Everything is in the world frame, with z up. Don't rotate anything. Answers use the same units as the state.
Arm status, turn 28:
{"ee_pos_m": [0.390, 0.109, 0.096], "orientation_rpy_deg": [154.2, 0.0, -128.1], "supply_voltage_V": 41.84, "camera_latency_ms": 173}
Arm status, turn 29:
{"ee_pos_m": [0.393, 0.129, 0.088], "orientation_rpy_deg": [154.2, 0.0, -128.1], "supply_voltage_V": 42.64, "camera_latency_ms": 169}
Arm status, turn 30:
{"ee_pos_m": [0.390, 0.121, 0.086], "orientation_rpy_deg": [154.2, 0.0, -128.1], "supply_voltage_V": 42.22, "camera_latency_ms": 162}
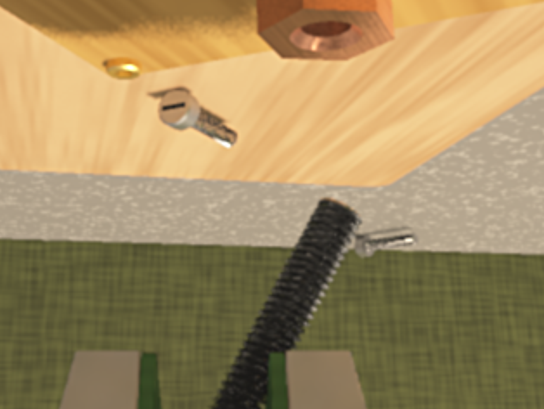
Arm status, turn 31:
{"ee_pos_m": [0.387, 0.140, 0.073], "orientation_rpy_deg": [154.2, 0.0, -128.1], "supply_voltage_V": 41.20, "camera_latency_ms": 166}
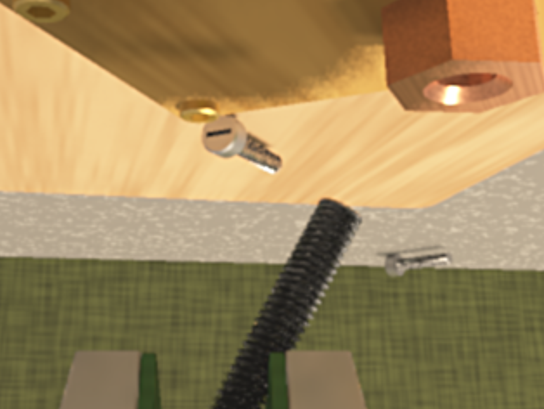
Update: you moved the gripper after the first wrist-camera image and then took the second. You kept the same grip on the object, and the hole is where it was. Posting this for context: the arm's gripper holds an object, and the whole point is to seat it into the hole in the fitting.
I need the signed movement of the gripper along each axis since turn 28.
[-0.003, 0.031, -0.023]
